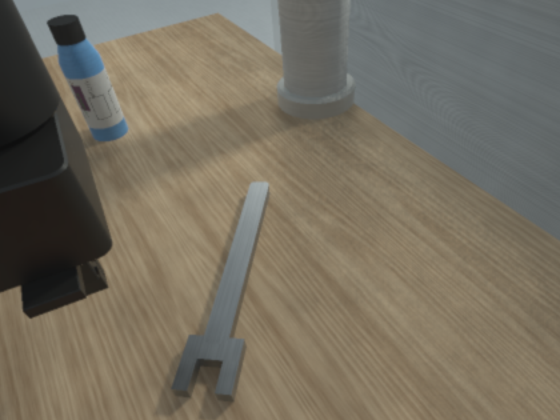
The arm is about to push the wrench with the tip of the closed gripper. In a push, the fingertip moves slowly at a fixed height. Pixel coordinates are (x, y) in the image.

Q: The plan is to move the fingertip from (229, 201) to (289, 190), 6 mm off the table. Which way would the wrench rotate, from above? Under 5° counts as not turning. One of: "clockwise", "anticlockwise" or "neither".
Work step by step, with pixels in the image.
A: In the image, it goes mostly right.
The center of mass is at (234, 279).
The push's line passes above the center of mass.
Pushing right, above the center of mass, turns it clockwise.
Answer: clockwise
